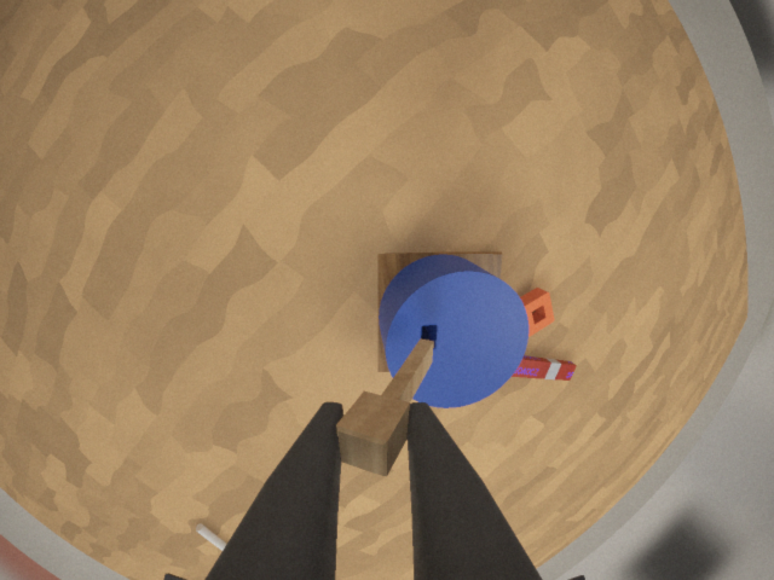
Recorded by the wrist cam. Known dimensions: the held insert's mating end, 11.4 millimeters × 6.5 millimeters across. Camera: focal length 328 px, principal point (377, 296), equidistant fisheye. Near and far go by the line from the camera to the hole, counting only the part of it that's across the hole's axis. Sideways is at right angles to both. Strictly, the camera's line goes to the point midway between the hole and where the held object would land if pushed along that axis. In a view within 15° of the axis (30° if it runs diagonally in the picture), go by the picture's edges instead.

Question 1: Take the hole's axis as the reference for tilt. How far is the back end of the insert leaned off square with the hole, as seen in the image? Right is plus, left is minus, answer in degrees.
-26°

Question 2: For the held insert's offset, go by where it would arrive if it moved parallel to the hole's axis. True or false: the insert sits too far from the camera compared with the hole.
False

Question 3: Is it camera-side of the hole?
Yes.

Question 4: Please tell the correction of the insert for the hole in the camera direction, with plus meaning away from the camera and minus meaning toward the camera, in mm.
+2 mm

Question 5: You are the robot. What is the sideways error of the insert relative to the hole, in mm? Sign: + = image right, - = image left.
-4 mm

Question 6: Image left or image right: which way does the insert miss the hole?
Image left
